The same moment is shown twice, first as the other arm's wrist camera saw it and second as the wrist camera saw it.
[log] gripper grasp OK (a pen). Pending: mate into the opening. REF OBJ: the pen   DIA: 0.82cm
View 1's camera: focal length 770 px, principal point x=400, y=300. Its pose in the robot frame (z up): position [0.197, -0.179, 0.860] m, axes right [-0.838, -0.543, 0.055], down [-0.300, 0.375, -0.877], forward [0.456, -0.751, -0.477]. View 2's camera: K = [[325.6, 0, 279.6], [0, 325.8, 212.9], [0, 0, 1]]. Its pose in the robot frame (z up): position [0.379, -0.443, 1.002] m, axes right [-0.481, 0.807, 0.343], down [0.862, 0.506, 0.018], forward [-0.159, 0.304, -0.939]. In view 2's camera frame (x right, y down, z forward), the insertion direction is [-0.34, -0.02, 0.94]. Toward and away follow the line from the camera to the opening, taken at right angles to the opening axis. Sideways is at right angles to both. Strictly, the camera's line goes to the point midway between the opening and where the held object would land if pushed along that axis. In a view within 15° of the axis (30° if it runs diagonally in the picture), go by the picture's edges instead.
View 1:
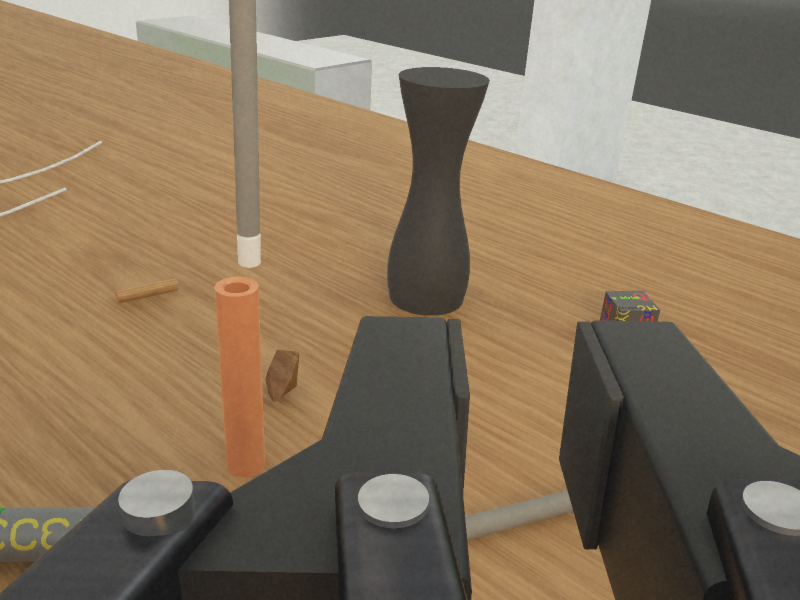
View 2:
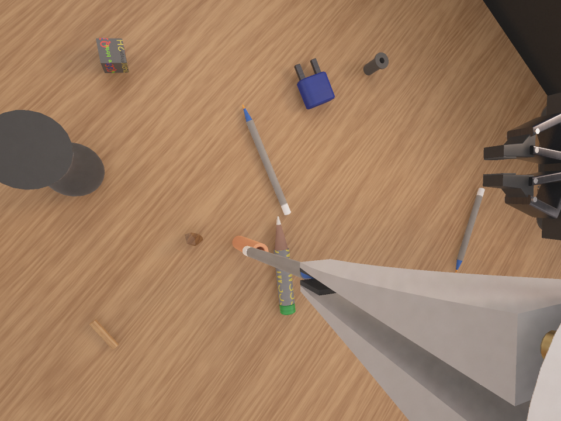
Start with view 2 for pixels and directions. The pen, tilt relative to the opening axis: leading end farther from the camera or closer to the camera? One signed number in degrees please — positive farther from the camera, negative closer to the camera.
-1.4
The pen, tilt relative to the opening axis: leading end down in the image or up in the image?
Down
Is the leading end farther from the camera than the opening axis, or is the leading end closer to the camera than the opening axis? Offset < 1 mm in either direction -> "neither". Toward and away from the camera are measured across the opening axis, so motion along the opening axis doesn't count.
Closer
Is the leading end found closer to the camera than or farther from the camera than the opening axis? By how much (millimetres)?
Closer, 12.1 mm
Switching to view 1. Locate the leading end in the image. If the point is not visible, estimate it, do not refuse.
x=249, y=264
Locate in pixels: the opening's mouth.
x=236, y=286
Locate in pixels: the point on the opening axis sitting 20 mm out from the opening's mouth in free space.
x=233, y=234
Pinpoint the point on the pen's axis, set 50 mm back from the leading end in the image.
x=245, y=132
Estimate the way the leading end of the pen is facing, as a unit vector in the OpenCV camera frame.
[-0.08, 0.86, 0.51]
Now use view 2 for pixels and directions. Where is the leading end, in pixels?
x=246, y=250
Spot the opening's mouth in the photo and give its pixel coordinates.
x=260, y=251
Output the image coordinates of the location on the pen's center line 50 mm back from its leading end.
x=266, y=257
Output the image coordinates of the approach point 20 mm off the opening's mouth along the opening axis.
x=267, y=255
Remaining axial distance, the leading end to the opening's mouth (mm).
2.7 mm
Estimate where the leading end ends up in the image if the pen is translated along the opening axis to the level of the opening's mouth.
x=245, y=250
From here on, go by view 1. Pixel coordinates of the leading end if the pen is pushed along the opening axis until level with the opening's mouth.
x=249, y=271
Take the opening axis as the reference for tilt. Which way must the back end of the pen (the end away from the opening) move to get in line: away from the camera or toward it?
Away from the camera
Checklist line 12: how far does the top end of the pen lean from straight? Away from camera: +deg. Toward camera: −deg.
-2.5°
